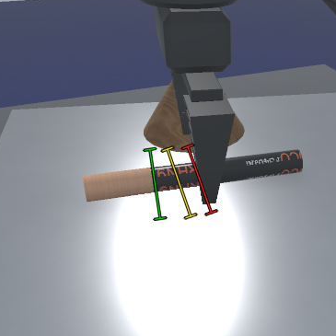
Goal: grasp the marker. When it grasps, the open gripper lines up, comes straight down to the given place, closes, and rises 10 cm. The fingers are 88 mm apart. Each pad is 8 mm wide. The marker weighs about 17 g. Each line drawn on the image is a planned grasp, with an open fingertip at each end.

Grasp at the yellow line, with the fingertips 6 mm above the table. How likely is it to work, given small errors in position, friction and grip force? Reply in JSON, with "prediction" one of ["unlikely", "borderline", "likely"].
{"prediction": "likely"}
